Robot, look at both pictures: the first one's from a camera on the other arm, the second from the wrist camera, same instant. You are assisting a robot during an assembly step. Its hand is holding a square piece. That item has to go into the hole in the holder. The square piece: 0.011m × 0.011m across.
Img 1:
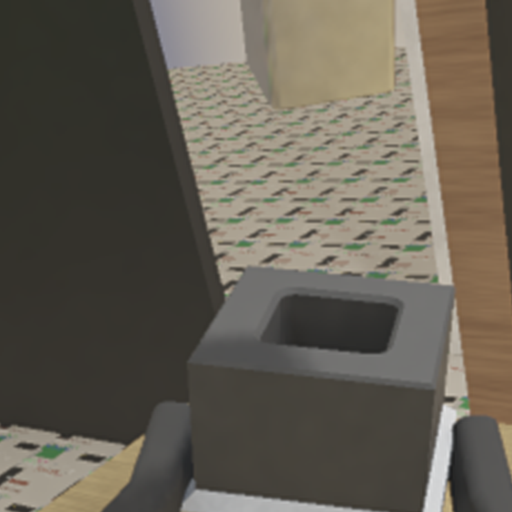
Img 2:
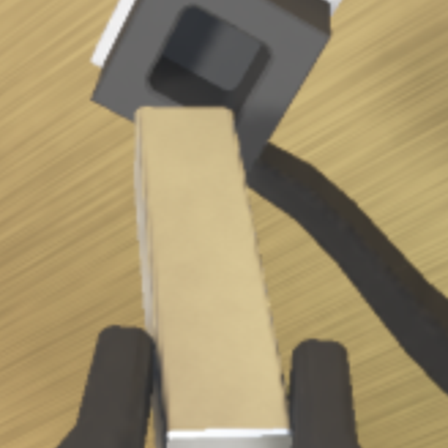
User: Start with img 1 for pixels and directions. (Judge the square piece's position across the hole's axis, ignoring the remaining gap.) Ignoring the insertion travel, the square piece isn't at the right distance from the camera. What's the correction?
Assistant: Bring it closer to the camera.
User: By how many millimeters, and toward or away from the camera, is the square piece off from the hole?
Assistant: 1.2 mm away from the camera.
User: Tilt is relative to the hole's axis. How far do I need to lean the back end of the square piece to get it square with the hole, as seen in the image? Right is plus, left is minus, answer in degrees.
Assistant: 4°
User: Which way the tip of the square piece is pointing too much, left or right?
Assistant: It points too much to the right.
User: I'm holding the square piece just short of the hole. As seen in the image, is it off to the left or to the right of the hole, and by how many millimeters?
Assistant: To the left, 1.7 mm
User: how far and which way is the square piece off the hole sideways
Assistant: 1.7 mm left
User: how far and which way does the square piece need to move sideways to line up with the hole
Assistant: 1.7 mm right
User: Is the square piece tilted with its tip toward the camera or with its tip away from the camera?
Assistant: It's tilted 10° with its tip away from the camera.
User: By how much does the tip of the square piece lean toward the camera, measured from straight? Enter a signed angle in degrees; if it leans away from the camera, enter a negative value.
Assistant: -10°
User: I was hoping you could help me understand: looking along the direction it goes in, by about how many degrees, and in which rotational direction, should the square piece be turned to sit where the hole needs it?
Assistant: 25° clockwise
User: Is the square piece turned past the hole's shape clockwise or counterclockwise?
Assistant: counterclockwise
